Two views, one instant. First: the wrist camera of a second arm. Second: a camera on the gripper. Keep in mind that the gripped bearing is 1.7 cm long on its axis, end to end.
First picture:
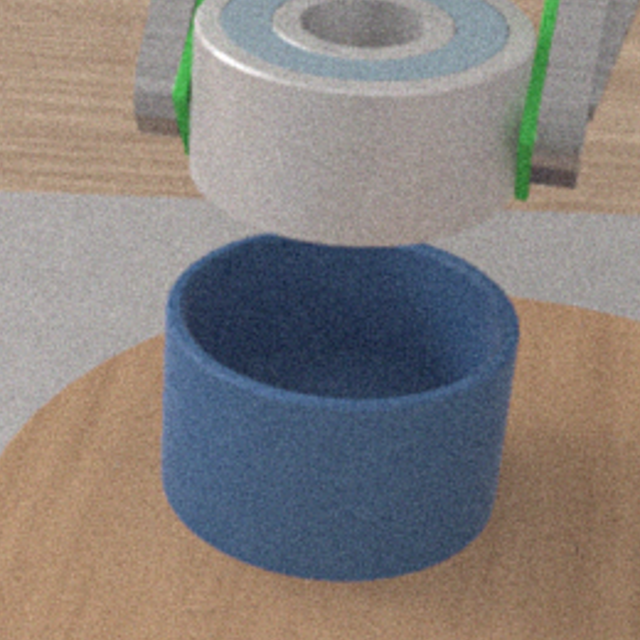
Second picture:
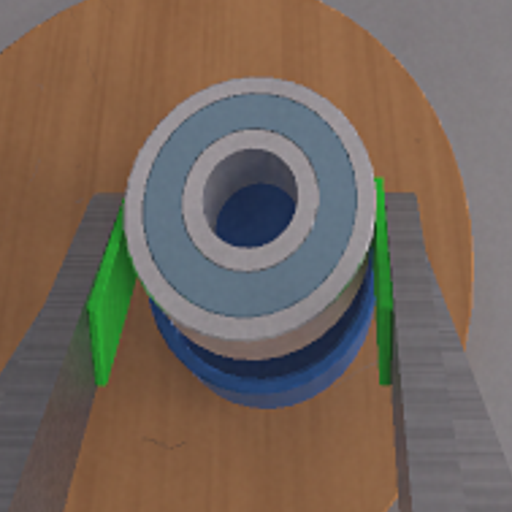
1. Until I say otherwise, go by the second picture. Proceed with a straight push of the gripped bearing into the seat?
Yes. It's lined up and straight, so push it straight in.
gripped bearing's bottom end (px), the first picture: [350, 168]
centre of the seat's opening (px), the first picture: [341, 309]
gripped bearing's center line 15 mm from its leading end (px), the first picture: [362, 36]
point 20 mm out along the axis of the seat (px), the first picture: [355, 148]
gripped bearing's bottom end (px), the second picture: [258, 228]
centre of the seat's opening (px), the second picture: [263, 255]
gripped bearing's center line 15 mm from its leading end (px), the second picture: [251, 200]
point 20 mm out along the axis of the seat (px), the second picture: [255, 223]
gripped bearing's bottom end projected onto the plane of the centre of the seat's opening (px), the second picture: [265, 255]
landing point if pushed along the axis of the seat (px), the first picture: [338, 309]

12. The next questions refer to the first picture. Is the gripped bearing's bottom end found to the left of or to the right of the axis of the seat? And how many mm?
left, 0.3 mm

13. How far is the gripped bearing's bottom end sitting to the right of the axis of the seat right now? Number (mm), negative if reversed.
-0.3
